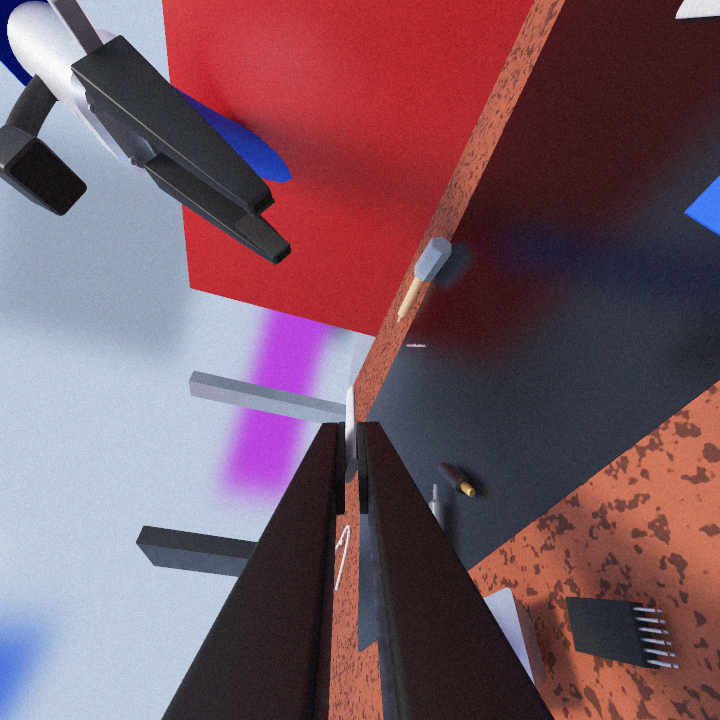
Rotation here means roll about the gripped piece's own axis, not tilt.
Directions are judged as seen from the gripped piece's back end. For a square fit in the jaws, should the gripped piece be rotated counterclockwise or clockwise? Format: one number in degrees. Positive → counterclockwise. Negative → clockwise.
17
